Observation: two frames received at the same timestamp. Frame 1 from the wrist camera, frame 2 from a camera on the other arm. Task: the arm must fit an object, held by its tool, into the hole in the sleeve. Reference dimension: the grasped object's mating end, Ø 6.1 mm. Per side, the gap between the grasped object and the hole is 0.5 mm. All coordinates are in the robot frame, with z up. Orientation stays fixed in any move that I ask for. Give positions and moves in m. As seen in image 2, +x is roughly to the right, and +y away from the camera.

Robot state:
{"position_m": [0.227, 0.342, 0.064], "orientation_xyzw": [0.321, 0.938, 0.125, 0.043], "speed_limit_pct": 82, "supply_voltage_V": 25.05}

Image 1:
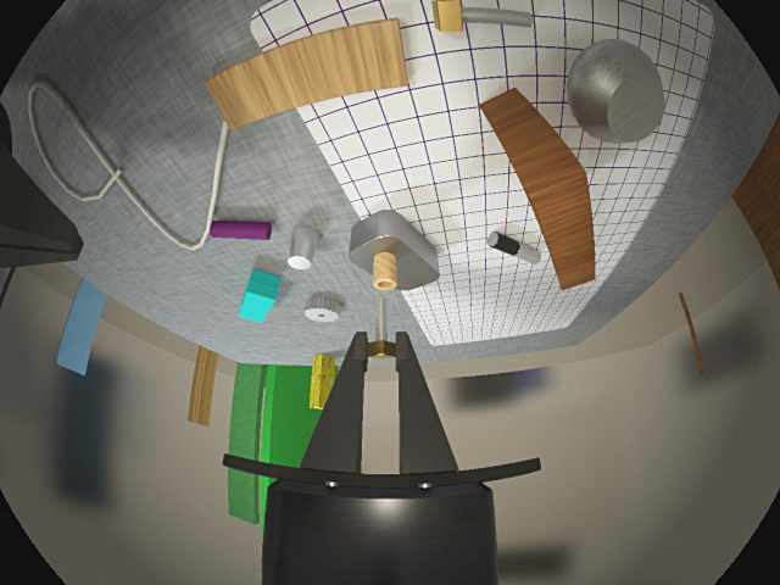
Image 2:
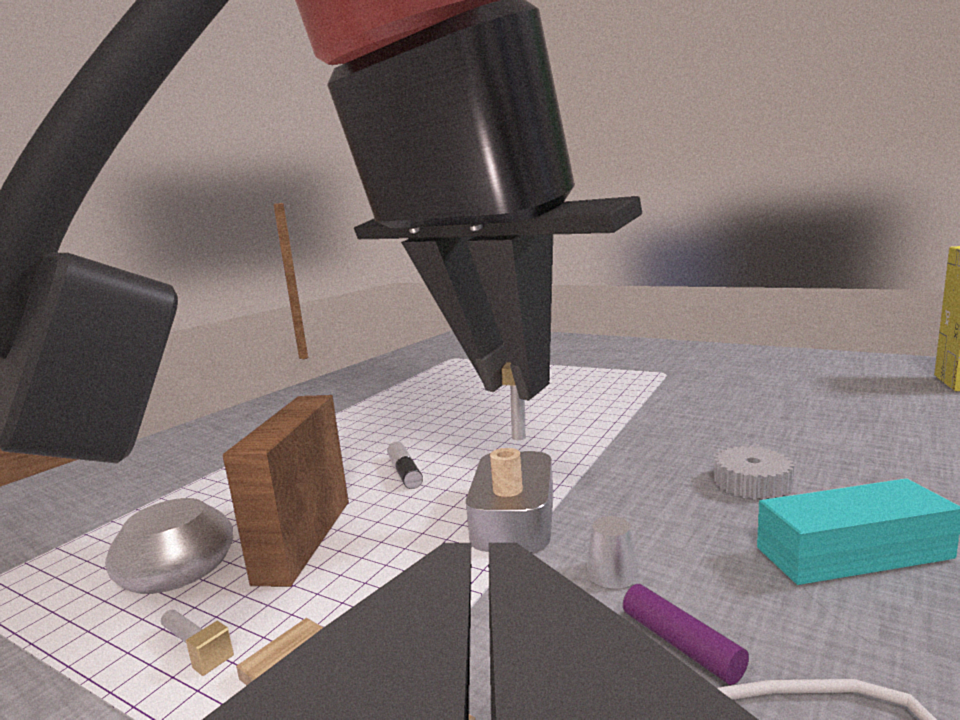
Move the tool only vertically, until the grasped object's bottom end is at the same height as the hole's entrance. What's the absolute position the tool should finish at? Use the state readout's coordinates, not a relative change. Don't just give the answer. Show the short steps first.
Now at [0.227, 0.342, 0.064]
Move by [0.000, 0.000, -0.005]
x: 0.227 + 0.000 = 0.227
y: 0.342 + 0.000 = 0.342
z: 0.064 - 0.005 = 0.059
Answer: [0.227, 0.342, 0.059]
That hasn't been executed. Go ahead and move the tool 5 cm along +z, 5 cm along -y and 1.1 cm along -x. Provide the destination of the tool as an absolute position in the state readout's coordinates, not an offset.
[0.216, 0.292, 0.114]
